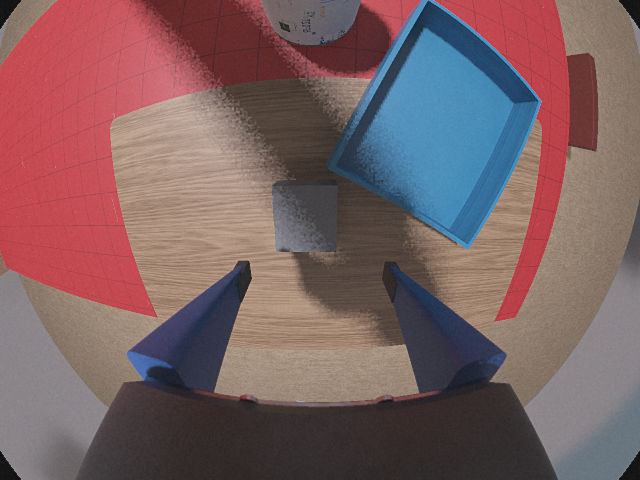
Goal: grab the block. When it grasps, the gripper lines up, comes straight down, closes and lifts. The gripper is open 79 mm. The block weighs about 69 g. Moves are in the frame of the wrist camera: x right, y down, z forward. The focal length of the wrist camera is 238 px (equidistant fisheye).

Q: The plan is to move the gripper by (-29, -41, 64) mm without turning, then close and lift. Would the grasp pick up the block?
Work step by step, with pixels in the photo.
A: Open fingertips: (240, 214) and (330, 213)
Their height above the table: 10 mm
Way in: a finger hits the block at (332, 213).
Answer: No

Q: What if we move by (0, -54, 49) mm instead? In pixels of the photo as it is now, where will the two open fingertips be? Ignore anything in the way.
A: (268, 195) and (366, 196)

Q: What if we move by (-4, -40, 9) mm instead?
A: (248, 205) and (372, 206)
